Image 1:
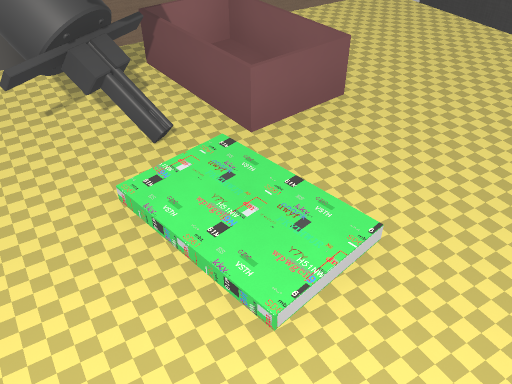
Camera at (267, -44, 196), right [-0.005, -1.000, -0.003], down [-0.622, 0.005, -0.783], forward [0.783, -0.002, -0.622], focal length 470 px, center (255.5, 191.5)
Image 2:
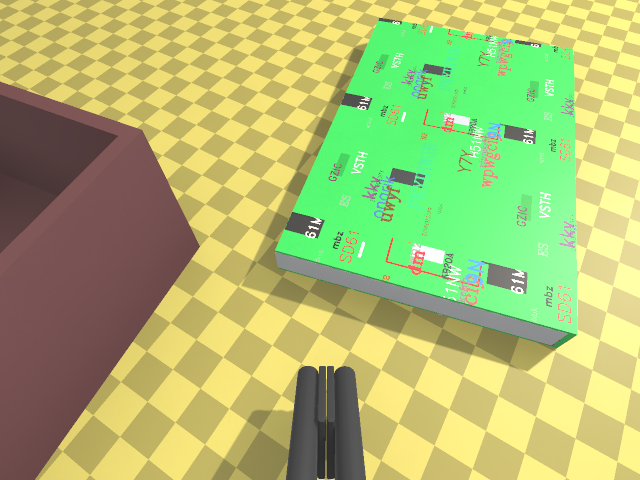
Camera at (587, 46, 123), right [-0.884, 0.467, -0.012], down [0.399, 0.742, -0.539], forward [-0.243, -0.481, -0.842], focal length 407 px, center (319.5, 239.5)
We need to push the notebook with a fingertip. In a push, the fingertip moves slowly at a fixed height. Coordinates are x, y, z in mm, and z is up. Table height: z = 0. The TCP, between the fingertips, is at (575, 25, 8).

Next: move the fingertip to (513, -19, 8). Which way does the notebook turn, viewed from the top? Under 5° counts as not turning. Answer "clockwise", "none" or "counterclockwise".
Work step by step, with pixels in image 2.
The push goes from (326, 392) to (420, 194).
In image 2, it goes mostly up.
The center of mass is at (446, 143).
The push's line passes through the center of mass.
Pushing up, through the center of mass, slides it with almost no turn.
Answer: none
